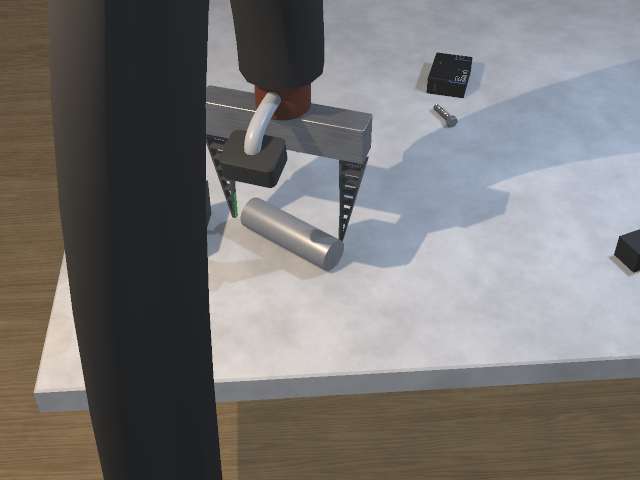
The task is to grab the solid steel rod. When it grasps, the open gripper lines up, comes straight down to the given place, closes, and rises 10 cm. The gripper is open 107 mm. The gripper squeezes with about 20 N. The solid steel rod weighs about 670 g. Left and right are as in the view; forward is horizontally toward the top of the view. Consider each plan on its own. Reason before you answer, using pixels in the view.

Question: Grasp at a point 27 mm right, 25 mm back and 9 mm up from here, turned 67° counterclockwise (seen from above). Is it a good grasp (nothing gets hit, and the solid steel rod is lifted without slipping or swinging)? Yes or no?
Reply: Open fingertips: (276, 265) and (350, 210)
Their height above the table: 29 mm
Way in: clear.
The fingers overlap it by 4 mm from their tips.
They meet a corner or a slope.
That's too steep for friction to hold.
Answer: No

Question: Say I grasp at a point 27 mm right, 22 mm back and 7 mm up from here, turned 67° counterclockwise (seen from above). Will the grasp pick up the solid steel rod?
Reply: Open fingertips: (276, 264) and (350, 209)
Their height above the table: 27 mm
Way in: clear.
The fingers overlap it by 5 mm from their tips.
They meet a corner or a slope.
That's too steep for friction to hold.
Answer: No
